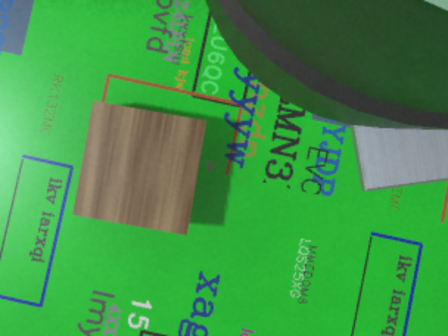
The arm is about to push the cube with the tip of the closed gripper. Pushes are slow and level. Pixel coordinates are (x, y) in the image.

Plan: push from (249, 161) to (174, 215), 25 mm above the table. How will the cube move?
It slides, and turns clockwise by about 25° (seen from above).
